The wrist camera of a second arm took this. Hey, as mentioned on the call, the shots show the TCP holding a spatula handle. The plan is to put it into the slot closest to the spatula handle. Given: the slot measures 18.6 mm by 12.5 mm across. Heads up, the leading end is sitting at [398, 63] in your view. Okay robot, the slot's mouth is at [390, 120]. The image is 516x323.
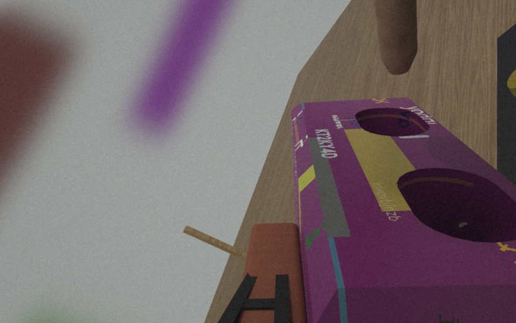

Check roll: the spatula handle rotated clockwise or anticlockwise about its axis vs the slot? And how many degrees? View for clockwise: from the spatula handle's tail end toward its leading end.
clockwise, 11 deg
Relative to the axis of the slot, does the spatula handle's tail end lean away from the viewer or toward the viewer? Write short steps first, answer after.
If it were straight, the spatula handle would be seen about 80° from end-on
It's seen about 57° from end-on
Its tail end leans 80 - 57 = 23° toward the viewer, so its leading end points away from the viewer
=> toward
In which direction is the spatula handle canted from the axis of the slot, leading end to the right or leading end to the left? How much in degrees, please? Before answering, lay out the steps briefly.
Leading end at [398, 63]
10 mm back along its center line: [394, 9]
If it were straight, that would be at [402, 2]
The difference has a component of 7.1 px to the left
At about 6.52 px/mm, that's 7.1 / 6.52 = 1.1 mm
Its tail end leans asin(1.1 / 10) = 6° that way, so its leading end points to the right
=> right, 6 deg
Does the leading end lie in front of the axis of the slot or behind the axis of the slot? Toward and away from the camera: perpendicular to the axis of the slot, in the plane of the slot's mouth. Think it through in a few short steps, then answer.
Leading end at [398, 63], slot at [390, 120]
Gap along the axis ≈ 12.0 mm
Pushed straight in, it lands at [393, 128]
Its miss has a component of 7.4 px toward the viewer
Scale that way ≈ 1.61 px/mm
Offset = 7.4 / 1.61 = 4.6 mm
=> in front
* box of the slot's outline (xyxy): [354, 107, 429, 136]
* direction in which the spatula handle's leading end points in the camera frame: [0.29, 0.70, 0.66]
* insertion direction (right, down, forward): [0.07, 0.92, 0.39]
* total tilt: 24 deg
